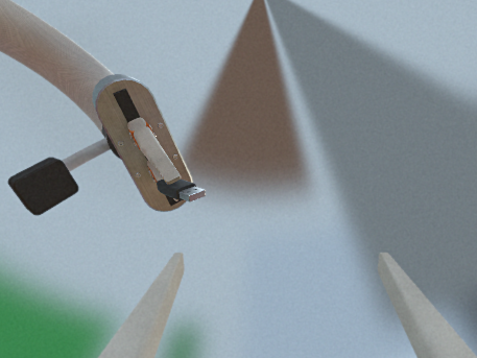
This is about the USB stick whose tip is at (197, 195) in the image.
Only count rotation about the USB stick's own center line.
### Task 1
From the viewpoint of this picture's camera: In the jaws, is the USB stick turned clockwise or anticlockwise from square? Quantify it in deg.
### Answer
clockwise, 17 deg

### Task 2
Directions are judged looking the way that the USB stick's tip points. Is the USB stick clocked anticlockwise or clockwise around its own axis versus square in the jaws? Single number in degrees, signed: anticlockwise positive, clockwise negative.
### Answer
17

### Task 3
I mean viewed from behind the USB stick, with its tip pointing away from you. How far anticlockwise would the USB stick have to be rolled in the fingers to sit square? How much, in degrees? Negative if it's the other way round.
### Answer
-17

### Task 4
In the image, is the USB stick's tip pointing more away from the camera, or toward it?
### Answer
toward

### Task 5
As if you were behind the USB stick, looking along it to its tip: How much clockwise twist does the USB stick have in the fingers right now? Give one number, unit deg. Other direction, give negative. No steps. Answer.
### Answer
-17
